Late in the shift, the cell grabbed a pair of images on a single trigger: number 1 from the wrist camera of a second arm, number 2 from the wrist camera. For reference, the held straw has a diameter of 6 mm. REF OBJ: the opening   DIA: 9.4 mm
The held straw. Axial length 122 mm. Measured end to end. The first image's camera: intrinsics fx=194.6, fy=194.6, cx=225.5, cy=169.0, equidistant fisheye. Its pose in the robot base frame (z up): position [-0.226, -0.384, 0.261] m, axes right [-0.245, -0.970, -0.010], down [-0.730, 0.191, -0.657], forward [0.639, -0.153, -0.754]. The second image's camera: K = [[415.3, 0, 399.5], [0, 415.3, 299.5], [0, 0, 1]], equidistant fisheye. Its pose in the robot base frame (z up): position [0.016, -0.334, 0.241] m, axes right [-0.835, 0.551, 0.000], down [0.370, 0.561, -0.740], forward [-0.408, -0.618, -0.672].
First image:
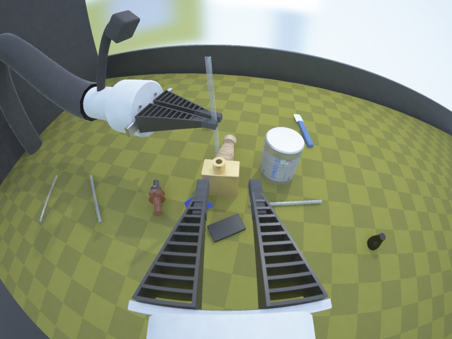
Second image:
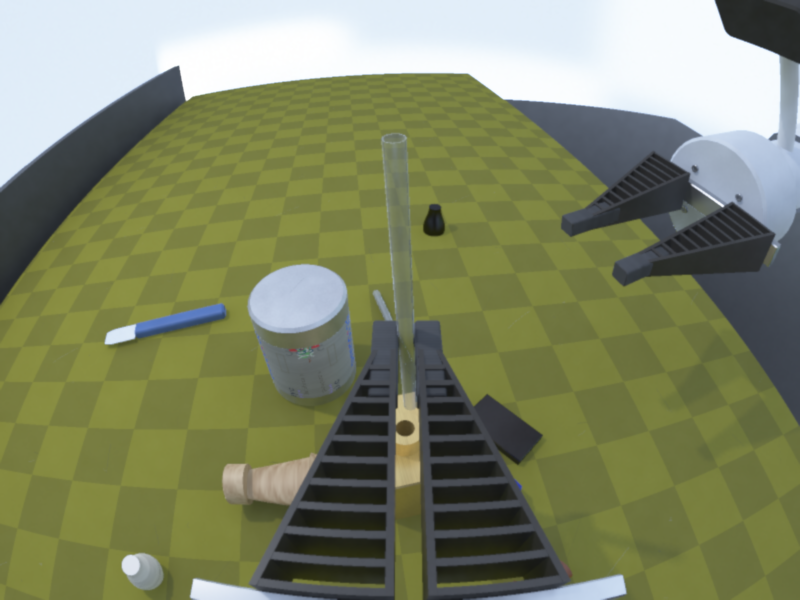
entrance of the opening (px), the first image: (219, 161)
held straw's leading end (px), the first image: (217, 151)
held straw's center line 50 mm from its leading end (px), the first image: (214, 118)
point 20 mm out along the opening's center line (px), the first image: (218, 151)
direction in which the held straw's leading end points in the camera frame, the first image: [0.05, 0.71, 0.71]
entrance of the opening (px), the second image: (405, 428)
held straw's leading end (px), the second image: (410, 404)
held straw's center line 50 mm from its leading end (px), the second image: (406, 333)
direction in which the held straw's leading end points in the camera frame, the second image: [0.05, 0.70, 0.72]
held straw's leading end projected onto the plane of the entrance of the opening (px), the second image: (409, 428)
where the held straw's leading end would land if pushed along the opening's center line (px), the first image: (218, 162)

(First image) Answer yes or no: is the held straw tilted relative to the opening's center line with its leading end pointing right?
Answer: yes

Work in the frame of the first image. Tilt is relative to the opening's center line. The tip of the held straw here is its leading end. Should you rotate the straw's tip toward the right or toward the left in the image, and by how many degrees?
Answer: Toward the left, 2°

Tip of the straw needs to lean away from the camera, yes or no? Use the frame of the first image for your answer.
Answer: Yes

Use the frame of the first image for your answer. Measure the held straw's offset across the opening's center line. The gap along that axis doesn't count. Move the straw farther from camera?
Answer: Yes

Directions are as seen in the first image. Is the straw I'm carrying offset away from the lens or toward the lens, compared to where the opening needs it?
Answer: It's offset toward the lens.

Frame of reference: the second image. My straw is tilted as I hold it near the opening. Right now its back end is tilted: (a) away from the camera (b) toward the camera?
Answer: b
